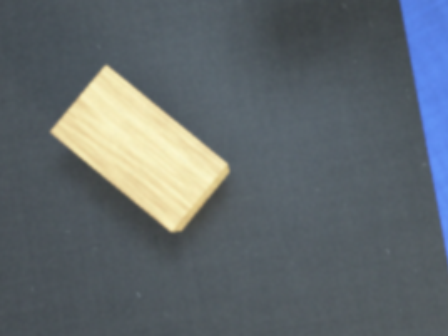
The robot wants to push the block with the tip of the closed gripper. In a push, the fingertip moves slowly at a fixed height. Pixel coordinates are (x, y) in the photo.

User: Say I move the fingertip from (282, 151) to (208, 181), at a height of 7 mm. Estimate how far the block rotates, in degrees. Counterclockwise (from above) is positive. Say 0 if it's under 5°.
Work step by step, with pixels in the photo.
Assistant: In the photo, it goes mostly left.
The center of mass is at (145, 152). Projected to the push's height, it's at (151, 156).
The push's line passes below the center of mass.
Pushing left, below the center of mass, turns it clockwise.
Answer: -28
